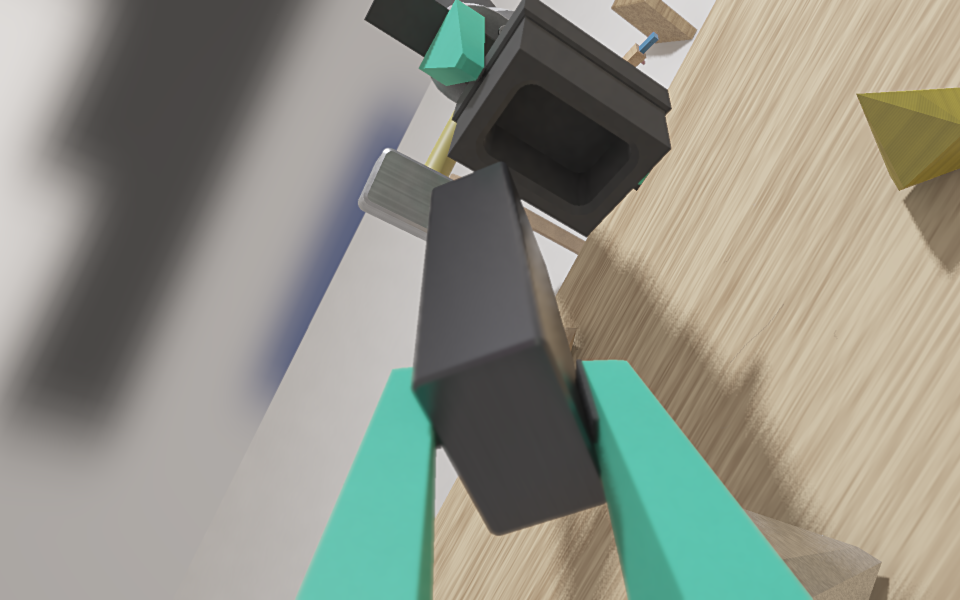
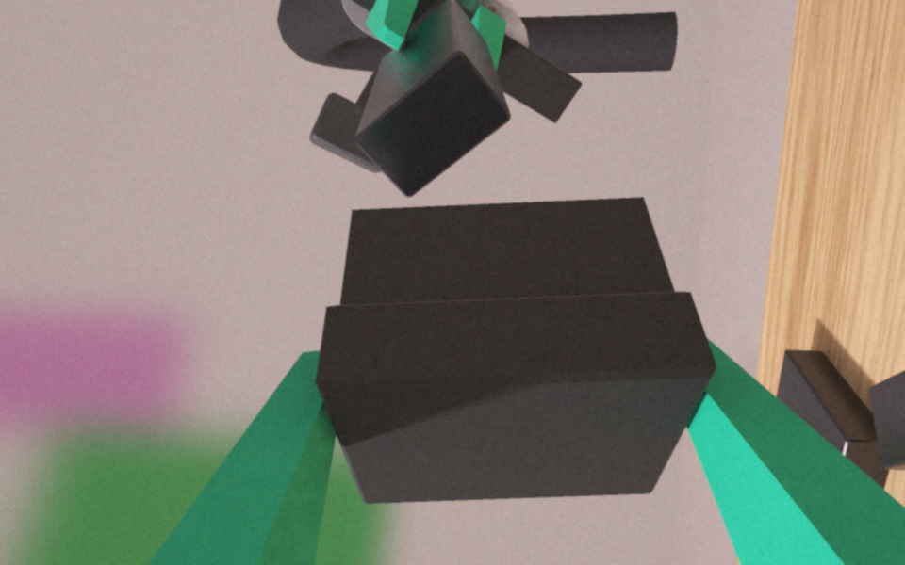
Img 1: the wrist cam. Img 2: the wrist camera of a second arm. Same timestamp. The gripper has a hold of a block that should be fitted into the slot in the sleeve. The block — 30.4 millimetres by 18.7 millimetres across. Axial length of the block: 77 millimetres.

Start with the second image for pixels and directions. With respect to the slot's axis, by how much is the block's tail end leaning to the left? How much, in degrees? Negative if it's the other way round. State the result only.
1
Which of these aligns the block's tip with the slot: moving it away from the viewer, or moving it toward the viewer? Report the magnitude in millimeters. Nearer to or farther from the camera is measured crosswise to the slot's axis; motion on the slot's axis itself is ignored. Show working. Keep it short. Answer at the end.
The second image: tip at [432, 129], slot at [495, 276]
The first image: tip at [490, 231], slot at [556, 152]
Let g be the gap along the axis, d the offset away from the second image's camera, and s the offset to the right in the second image
s ≈ -11.6 mm
In the second image it looks 32.9 mm out along the axis: 0.75 g - 0.66 d - 0.04 s = 32.9
In the first image it looks -14.4 mm across the axis (right is positive): 0.54 d + 0.84 s = -14.4
Solving: g = 35.7 mm, d = -8.6 mm
=> away, 8.6 mm
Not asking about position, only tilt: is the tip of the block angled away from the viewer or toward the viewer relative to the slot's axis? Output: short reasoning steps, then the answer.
Tip at [432, 129]
50 mm back along its center line: [433, 73]
If it were straight, that would be at [432, 19]
The difference has a component of 50.3 px away from the viewer
At about 3.4 px/mm, that's 50.3 / 3.4 = 14.8 mm
Its tail end leans asin(14.8 / 50) = 17° that way, so its tip points toward the viewer
=> toward
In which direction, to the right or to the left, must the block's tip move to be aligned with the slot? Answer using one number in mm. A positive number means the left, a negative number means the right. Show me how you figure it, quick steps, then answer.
Tip at [432, 129], slot at [495, 276]
Gap along the axis ≈ 35.5 mm
Pushed straight in, it lands at [431, 247]
Its miss has a component of 62.7 px to the left
Scale that way ≈ 5.43 px/mm
Offset = 62.7 / 5.43 = 11.5 mm
=> -11.5
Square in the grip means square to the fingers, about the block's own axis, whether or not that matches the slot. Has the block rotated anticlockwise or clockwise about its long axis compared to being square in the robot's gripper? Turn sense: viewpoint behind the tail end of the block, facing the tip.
anticlockwise
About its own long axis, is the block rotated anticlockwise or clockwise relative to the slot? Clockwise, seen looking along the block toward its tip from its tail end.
clockwise
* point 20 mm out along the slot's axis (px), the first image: [554, 193]
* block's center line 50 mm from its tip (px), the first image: [504, 342]
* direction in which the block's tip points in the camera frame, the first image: [-0.03, -0.47, 0.88]
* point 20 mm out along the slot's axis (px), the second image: [489, 204]
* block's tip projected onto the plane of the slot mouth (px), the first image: [504, 153]
